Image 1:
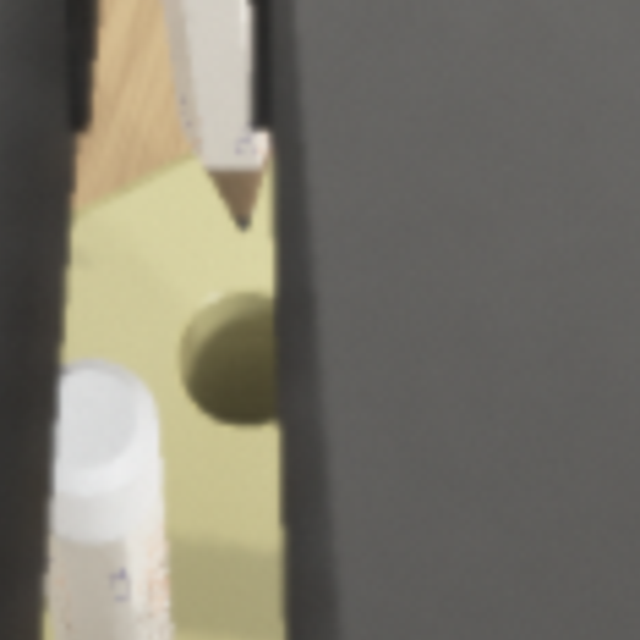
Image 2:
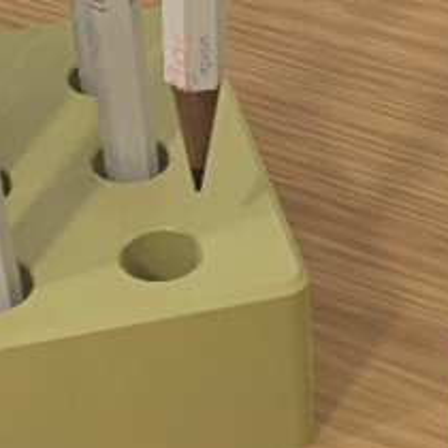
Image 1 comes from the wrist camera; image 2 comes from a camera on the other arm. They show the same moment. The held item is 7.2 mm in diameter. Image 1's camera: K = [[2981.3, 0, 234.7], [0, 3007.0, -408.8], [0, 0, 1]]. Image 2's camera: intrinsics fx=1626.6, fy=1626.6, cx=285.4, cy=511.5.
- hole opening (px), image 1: x=247, y=357
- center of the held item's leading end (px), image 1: x=244, y=228
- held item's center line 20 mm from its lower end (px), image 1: x=228, y=95
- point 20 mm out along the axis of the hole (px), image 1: x=247, y=248
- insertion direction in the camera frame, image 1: [0.00, 0.58, 0.81]
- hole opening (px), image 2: x=161, y=253
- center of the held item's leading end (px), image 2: x=198, y=190
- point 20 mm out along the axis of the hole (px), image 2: x=145, y=117
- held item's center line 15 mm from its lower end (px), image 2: x=195, y=79
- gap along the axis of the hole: 10.4 mm
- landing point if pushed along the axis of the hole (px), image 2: x=204, y=258
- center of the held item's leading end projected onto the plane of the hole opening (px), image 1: x=244, y=285
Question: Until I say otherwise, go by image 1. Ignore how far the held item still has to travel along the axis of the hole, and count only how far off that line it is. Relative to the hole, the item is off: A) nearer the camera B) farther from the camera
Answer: B
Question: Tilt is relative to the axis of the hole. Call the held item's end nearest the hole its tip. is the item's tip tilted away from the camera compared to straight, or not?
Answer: no
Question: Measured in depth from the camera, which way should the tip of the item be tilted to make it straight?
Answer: Away from the camera
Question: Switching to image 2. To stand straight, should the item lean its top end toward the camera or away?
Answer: toward
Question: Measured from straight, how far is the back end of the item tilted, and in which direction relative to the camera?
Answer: 2°, away from the camera
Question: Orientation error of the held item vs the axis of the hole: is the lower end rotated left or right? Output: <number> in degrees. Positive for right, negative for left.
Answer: -3
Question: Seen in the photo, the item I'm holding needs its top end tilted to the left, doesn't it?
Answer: Yes
